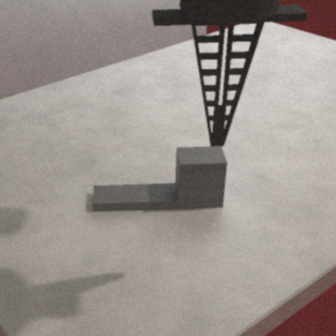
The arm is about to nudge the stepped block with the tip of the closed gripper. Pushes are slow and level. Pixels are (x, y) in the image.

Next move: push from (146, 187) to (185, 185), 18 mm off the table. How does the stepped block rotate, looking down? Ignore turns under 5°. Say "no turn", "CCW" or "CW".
no turn
